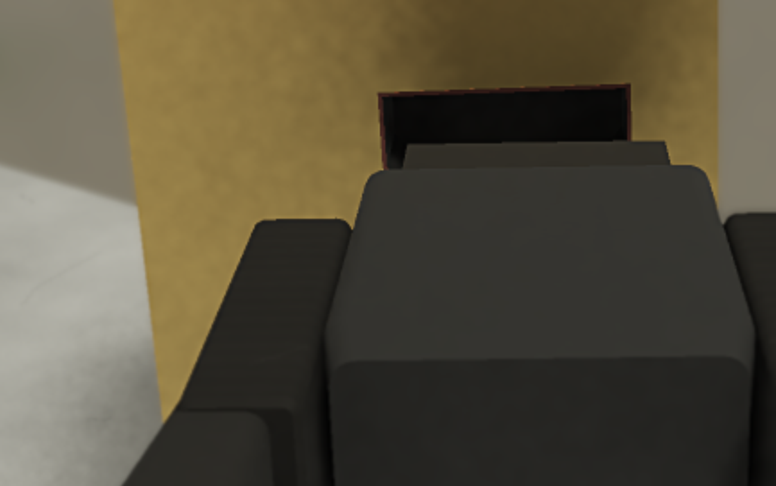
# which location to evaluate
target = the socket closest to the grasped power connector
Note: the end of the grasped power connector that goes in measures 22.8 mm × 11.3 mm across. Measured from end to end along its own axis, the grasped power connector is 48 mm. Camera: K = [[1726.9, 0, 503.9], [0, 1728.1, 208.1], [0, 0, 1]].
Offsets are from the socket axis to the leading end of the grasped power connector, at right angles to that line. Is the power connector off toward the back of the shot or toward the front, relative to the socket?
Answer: Toward the back
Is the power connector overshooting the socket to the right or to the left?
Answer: right
